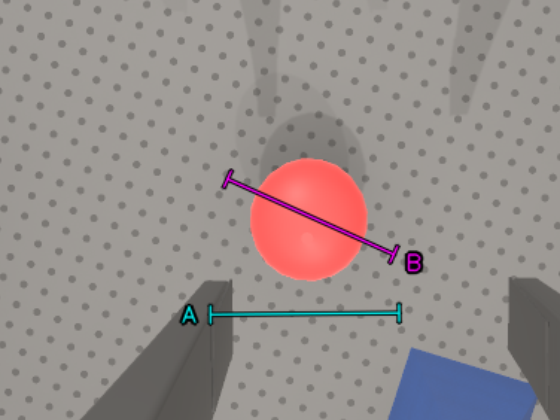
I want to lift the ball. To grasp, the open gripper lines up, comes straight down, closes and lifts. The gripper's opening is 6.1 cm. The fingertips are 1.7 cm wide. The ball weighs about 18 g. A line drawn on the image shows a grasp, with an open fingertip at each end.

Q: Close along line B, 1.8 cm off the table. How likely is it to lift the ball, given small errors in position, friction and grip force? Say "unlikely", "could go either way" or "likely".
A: likely
